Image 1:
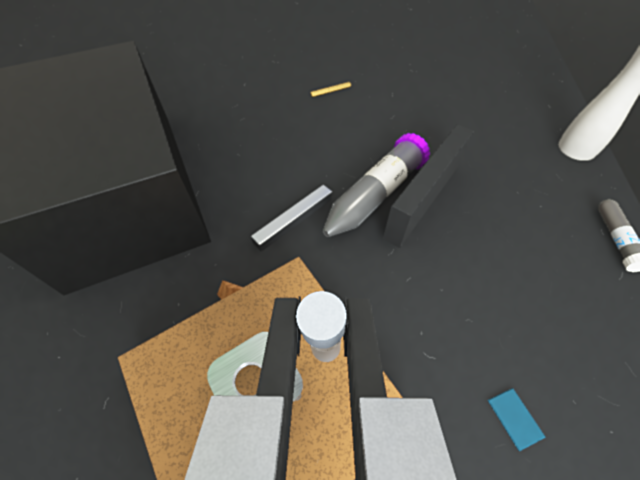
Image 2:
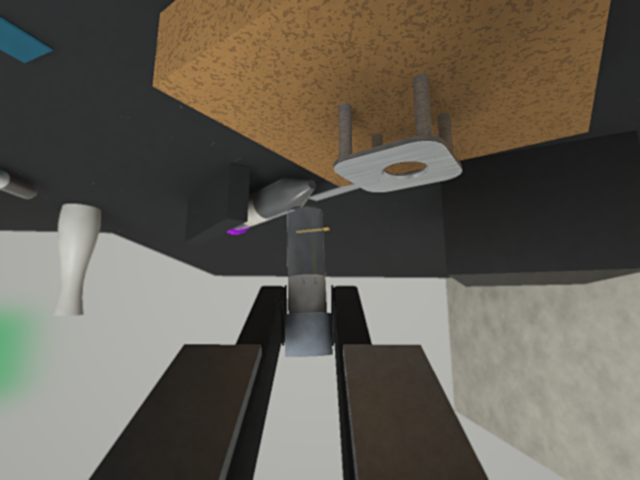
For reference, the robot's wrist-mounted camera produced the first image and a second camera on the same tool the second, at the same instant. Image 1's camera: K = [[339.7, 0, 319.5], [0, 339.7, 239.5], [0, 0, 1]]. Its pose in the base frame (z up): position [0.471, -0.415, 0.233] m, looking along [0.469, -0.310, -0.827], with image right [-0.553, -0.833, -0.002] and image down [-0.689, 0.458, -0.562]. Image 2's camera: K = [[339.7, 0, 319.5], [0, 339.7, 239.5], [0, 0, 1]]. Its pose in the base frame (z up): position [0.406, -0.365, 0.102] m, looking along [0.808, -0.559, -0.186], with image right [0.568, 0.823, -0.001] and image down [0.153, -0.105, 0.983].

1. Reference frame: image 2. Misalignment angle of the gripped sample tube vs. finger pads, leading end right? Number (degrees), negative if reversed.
-2.4

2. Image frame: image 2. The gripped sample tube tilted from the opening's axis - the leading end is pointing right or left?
Left

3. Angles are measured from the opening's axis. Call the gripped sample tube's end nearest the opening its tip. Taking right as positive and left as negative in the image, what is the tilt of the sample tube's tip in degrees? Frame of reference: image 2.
-3.0°

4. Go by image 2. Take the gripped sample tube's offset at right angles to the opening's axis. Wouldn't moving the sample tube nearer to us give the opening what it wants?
Yes

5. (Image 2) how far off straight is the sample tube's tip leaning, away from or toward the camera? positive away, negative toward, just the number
+5.4°

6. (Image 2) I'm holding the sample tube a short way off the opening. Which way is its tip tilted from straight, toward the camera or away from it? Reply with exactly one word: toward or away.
away
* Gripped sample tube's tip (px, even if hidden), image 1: (325, 347)
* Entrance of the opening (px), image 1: (249, 379)
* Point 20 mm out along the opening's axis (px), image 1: (241, 369)
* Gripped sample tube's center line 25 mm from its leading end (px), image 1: (324, 335)
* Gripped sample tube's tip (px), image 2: (304, 211)
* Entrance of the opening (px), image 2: (405, 170)
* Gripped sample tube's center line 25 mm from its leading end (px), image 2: (306, 272)
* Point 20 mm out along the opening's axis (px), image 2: (407, 223)
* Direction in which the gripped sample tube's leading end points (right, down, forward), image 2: [-0.04, -0.96, 0.28]
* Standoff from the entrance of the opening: 12.0 mm
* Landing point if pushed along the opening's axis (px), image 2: (305, 183)
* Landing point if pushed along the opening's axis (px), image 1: (325, 354)

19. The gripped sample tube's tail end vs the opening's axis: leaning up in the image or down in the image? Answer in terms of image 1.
Down

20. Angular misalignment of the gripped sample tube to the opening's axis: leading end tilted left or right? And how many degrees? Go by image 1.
Right, 2.5°

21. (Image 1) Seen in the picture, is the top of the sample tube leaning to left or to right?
left
